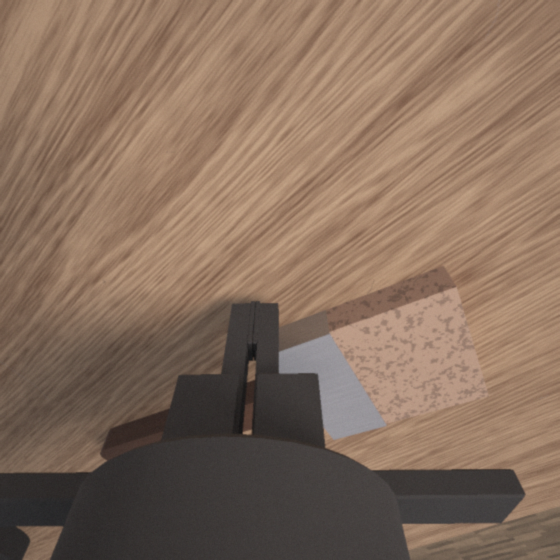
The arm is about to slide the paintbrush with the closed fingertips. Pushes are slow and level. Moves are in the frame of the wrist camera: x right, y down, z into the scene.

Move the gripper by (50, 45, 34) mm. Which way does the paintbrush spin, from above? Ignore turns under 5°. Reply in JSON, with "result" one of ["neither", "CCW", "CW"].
{"result": "CW"}

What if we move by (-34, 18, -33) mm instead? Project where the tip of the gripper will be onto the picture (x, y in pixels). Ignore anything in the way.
(122, 387)
